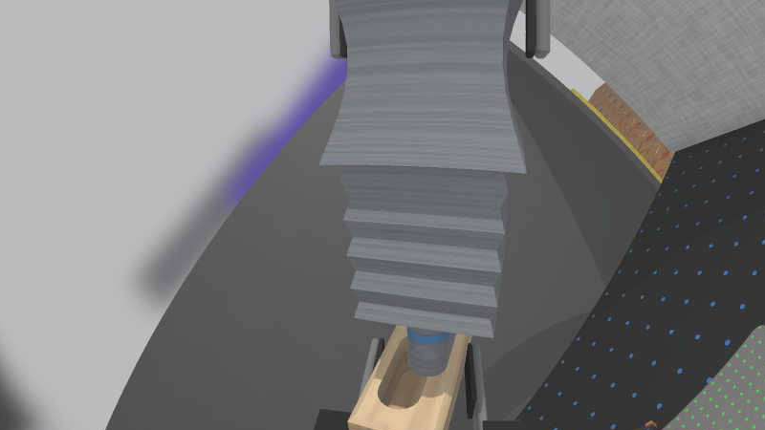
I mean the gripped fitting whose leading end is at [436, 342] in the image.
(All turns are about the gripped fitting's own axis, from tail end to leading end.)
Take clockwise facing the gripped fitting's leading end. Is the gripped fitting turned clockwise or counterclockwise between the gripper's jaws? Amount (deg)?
0 degrees
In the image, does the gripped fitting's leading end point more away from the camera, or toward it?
away
